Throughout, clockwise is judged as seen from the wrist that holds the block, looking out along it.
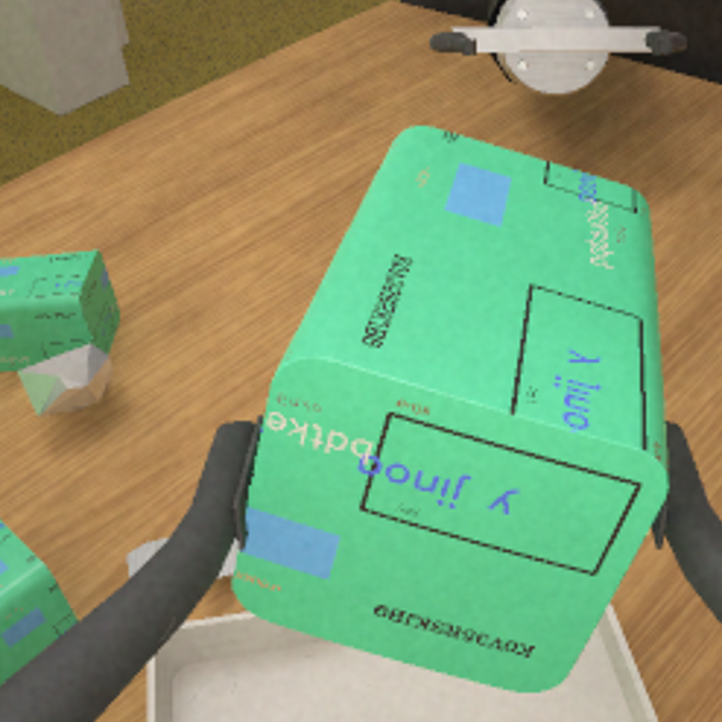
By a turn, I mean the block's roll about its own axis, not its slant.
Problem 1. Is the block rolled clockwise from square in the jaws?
yes
